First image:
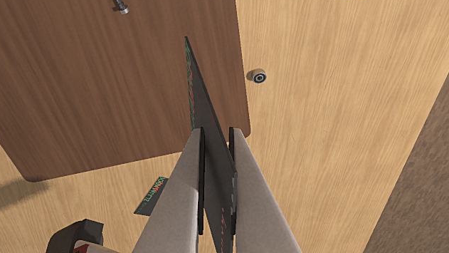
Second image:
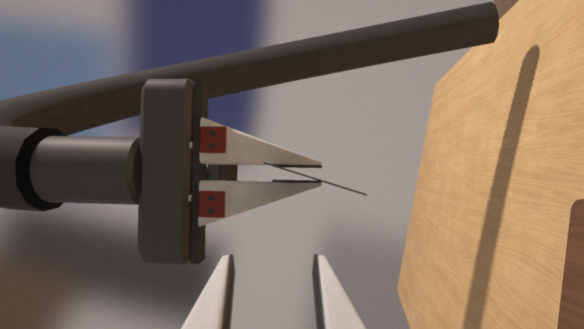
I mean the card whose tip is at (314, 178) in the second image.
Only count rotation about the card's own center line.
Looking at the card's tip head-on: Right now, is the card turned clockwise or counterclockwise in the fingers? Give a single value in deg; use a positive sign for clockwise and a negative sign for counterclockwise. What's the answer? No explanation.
16

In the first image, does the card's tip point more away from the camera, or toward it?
away
